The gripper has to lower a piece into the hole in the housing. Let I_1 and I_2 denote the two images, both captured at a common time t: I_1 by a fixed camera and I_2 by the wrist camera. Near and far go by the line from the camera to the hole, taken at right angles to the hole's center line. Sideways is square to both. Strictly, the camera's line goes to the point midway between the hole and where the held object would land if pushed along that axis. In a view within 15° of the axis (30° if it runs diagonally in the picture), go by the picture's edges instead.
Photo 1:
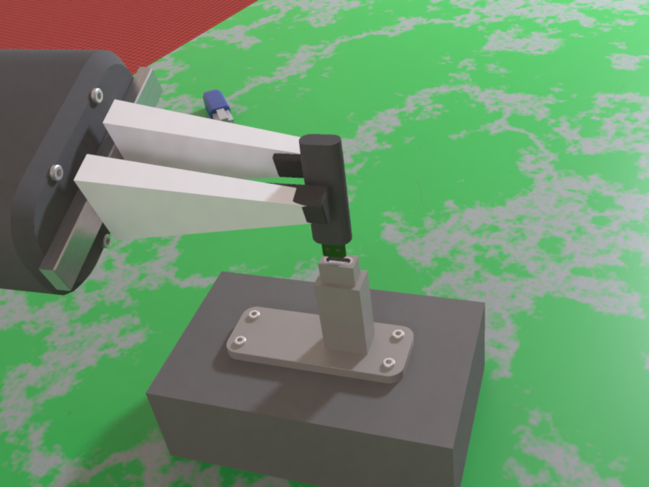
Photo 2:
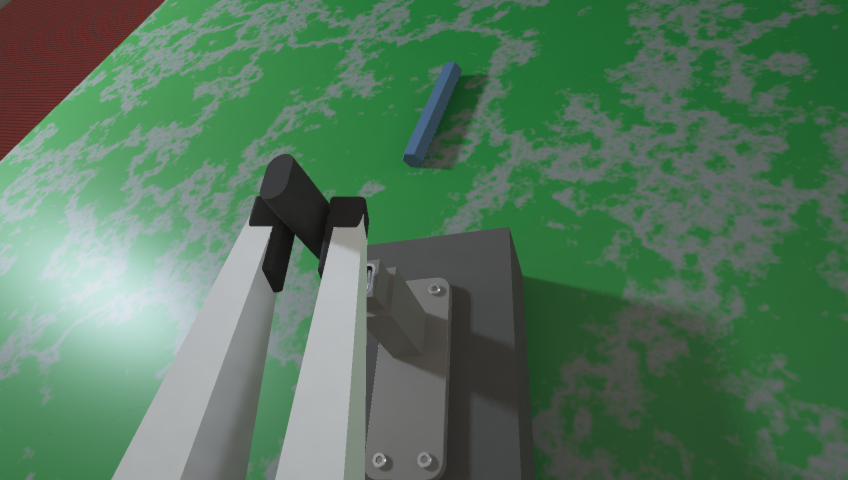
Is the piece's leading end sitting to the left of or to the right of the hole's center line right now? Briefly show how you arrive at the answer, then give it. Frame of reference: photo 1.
Tip at [334, 255], hole at [338, 260]
Gap along the axis ≈ 1.8 mm
Pushed straight in, it lands at [335, 259]
Its miss has a component of 2.8 px to the left
Scale that way ≈ 2.92 px/mm
Offset = 2.8 / 2.92 = 1.0 mm
Final answer: Left
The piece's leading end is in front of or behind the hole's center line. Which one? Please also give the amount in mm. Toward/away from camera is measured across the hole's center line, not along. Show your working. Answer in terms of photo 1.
Photo 1: tip at [334, 255], hole at [338, 260]
Photo 2: tip at [363, 278], hole at [366, 278]
Let g be the gap along the axis, d the offset away from photo 1's camera, and s the offset to the right in photo 1
s ≈ -0.9 mm
In photo 1 it looks 1.7 mm out along the axis: 0.78 g + 0.63 d = 1.7
In photo 2 it looks -0.8 mm across the axis (right is positive): -0.96 d + 0.27 s = -0.8
Solving: g = 1.7 mm, d = 0.6 mm
Final answer: 0.6 mm behind
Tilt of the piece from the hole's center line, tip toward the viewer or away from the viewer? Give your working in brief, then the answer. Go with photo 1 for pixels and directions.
If it were straight, the piece would be seen about 51° from end-on
It's seen about 53° from end-on
Its back end leans 53 - 51 = 2° away from the viewer, so its tip points toward the viewer
Final answer: Toward
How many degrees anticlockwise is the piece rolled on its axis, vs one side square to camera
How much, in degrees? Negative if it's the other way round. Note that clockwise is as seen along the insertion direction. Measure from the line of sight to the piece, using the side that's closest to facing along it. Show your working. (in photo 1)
Across its tip, its midline runs from [323, 254] to [346, 256]
Square to the camera, that would run from [322, 257] to [346, 253]
So it's rolled about 19° clockwise
Final answer: -19
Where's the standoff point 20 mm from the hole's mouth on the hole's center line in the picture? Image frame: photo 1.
[331, 213]
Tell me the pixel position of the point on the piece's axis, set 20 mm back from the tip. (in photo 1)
[328, 206]
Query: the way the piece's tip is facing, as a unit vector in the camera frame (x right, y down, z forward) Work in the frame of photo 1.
[0.11, 0.80, 0.59]
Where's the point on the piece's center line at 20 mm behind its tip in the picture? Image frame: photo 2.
[330, 239]
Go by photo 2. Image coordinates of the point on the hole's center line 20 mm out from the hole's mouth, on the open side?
[337, 239]
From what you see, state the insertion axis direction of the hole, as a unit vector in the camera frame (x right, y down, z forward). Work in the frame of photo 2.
[0.28, 0.57, 0.77]
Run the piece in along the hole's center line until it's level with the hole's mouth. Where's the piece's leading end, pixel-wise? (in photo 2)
[365, 281]
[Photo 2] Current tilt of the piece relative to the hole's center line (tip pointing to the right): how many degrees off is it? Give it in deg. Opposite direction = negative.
2
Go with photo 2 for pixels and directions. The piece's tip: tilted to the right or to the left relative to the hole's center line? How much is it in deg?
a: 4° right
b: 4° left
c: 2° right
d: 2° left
c
